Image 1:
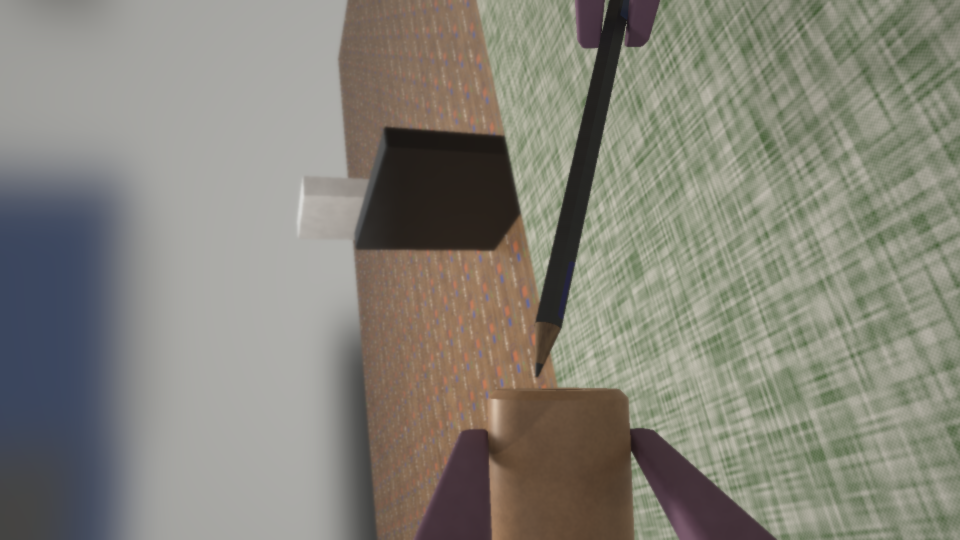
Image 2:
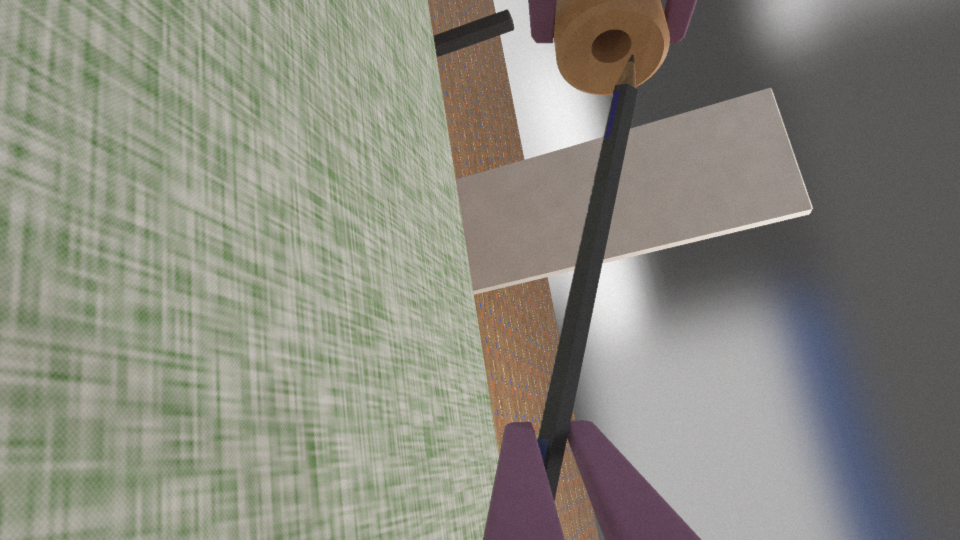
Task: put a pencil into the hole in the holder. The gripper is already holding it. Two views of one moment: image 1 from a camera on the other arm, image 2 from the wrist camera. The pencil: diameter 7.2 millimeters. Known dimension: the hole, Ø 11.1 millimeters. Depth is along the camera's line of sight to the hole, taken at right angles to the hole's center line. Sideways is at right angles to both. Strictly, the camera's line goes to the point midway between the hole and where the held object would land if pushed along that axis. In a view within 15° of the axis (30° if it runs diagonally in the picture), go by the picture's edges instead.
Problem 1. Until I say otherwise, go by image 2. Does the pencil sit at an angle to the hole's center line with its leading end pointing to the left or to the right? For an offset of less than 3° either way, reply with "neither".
Right

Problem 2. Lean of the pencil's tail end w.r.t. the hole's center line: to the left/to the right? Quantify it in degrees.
18.4° left

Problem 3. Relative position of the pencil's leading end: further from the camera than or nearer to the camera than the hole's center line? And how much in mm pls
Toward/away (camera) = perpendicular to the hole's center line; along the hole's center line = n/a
2.7 mm further

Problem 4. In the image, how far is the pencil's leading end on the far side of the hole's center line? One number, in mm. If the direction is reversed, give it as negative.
2.7

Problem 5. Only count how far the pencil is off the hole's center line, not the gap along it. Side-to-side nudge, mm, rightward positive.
-5.2 mm

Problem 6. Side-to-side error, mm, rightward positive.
5.2 mm

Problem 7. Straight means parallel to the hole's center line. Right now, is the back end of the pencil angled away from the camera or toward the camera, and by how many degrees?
Away from the camera, 8.0 degrees

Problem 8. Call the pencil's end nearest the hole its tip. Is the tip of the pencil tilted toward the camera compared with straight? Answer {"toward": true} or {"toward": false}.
{"toward": true}
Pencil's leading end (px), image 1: (536, 377)
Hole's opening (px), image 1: (562, 389)
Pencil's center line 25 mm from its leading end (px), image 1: (558, 278)
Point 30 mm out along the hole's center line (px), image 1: (559, 258)
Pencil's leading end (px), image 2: (632, 55)
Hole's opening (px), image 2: (611, 46)
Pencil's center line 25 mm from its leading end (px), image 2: (616, 130)
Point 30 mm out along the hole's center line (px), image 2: (625, 121)
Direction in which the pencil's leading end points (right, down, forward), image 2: [0.25, -0.91, 0.32]
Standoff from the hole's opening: 2.8 mm
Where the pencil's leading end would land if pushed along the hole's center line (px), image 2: (631, 48)
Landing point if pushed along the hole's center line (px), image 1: (536, 389)

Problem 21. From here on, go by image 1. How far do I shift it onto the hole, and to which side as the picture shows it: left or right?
5.8 mm to the right

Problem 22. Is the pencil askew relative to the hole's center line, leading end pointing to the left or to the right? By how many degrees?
13.0° left

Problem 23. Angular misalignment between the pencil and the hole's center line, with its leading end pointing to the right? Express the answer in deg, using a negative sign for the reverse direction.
-13.0
